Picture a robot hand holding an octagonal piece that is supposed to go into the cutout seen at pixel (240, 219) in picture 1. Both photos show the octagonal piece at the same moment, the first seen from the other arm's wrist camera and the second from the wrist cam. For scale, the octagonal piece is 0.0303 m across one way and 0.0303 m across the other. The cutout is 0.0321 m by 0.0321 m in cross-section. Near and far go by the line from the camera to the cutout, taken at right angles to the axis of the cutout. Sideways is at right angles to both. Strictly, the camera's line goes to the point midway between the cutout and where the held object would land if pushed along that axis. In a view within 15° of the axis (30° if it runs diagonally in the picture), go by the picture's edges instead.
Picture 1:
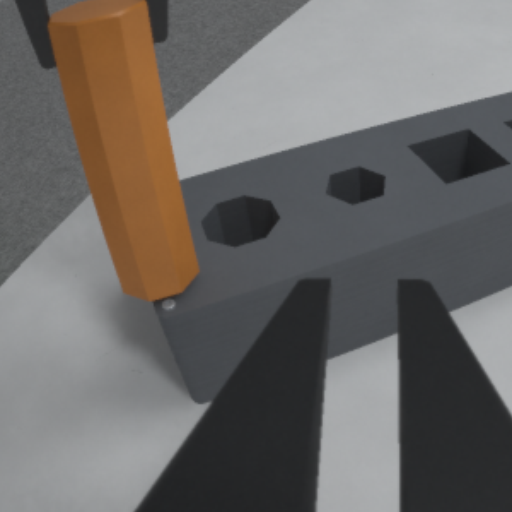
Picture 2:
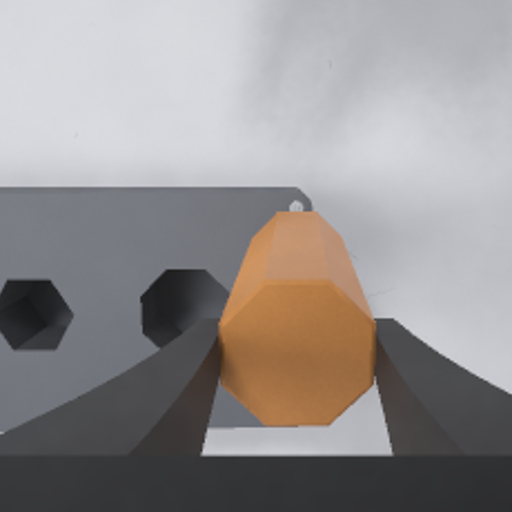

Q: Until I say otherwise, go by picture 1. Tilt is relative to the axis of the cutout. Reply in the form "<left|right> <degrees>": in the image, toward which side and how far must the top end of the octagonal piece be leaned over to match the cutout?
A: left 1.9

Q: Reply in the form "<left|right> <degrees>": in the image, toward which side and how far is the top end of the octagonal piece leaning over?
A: right 1.9

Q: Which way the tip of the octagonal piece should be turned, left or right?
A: It should be turned to the right.

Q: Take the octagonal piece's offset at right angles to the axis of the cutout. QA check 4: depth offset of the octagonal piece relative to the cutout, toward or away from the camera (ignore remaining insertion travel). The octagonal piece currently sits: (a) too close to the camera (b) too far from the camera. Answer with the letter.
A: a

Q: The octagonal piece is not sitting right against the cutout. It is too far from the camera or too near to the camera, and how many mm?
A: Too near to the camera, by 23.3 mm.

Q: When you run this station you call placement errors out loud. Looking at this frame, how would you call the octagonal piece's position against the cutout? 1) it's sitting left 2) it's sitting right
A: 1

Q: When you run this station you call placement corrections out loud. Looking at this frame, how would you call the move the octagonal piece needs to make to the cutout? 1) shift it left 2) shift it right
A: 2

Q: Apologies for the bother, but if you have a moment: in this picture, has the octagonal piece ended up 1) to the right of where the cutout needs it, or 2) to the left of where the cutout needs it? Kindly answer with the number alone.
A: 2

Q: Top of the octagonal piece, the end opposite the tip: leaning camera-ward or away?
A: Away

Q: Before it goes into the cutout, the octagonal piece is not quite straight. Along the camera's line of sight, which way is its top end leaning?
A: Away from the camera
